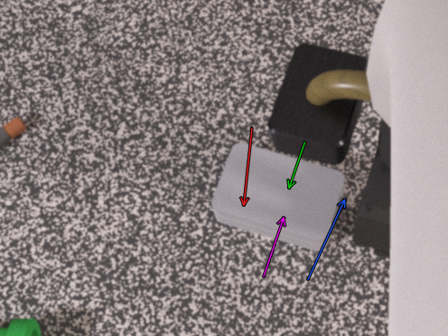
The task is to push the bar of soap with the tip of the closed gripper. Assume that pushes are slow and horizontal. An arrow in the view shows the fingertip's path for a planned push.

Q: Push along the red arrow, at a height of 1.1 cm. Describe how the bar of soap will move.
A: It slides, and turns counterclockwise by about 40° (seen from above).
